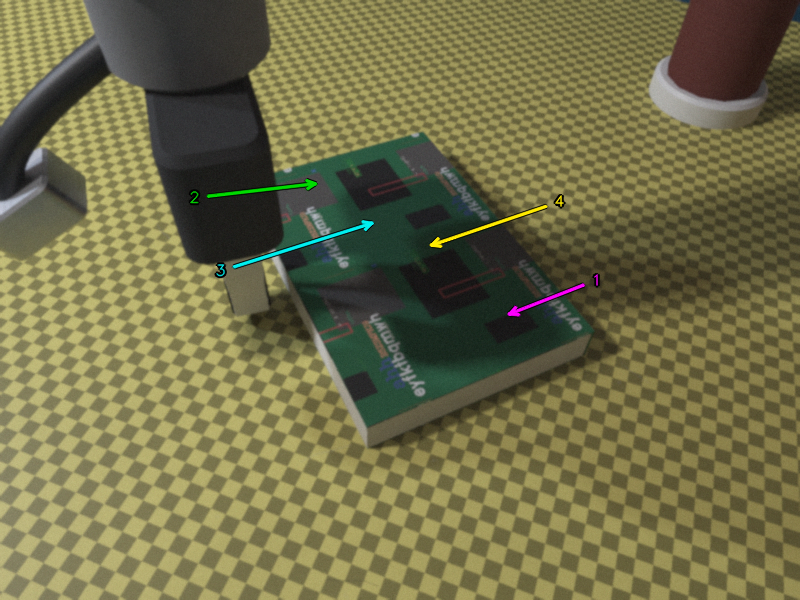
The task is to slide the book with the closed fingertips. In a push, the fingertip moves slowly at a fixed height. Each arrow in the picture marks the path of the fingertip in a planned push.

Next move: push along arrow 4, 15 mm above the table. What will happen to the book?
It slides along with almost no turn.
